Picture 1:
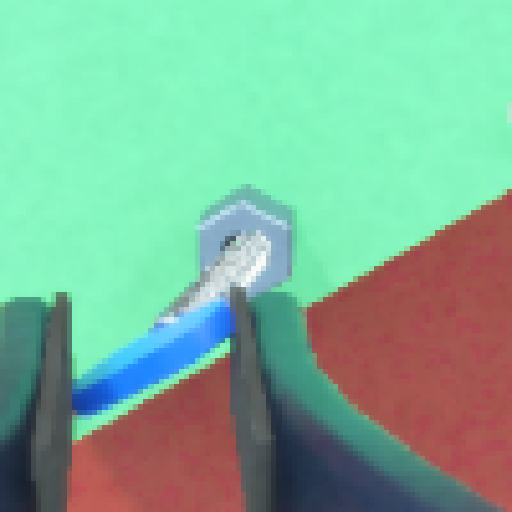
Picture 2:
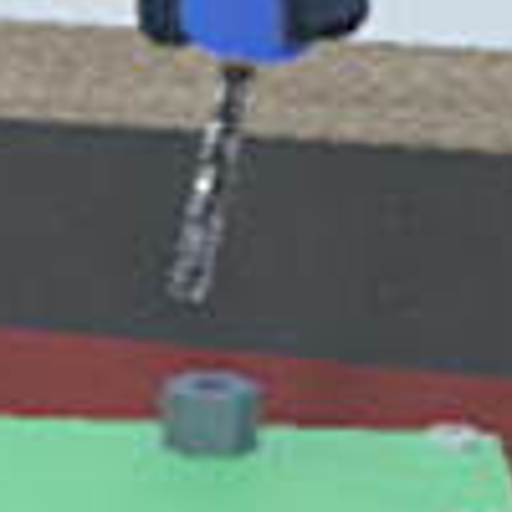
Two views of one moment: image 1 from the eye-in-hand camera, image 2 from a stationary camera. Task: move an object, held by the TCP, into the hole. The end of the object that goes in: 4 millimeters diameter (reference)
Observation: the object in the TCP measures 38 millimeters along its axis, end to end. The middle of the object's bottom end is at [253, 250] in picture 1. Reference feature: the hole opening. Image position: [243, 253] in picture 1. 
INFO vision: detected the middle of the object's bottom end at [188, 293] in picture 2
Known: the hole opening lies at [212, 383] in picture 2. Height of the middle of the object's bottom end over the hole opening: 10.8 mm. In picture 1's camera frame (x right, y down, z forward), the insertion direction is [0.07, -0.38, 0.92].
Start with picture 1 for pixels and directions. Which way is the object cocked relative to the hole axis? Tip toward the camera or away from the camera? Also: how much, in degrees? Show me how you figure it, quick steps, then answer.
Tip at [253, 250]
30 mm back along its center line: [162, 347]
If it were straight, that would be at [226, 350]
The difference has a component of 16.3 px away from the camera
At about 11.54 px/mm, that's 16.3 / 11.54 = 1.4 mm
Its tail end leans asin(1.4 / 30) = 3° that way, so its tip points toward the camera
Answer: 3° toward

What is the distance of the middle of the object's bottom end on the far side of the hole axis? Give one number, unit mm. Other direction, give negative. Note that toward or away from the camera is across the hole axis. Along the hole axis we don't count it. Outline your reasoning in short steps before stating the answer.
Picture 1: tip at [253, 250], hole at [243, 253]
Picture 2: tip at [188, 293], hole at [212, 383]
Let g be the gap along the axis, d the offset away from picture 1's camera, and s the offset to the right in picture 1
s ≈ 0.9 mm
In picture 1 it looks -0.6 mm out along the axis: 0.28 g + 0.96 d - 0.01 s = -0.6
In picture 2 it looks 10.0 mm out along the axis: 0.97 g + 0.17 d + 0.17 s = 10.0
Solving: g = 10.8 mm, d = -3.8 mm
Answer: -3.8

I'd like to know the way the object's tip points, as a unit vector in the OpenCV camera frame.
[0.25, -0.37, 0.90]

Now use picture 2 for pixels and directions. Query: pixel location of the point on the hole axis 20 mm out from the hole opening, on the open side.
[222, 209]

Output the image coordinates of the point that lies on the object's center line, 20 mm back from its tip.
[225, 122]

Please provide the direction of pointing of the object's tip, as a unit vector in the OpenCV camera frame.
[-0.15, 0.89, 0.44]

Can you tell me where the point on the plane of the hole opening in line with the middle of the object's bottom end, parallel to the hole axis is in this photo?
[182, 386]

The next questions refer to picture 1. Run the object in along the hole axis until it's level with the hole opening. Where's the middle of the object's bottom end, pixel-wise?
[260, 221]
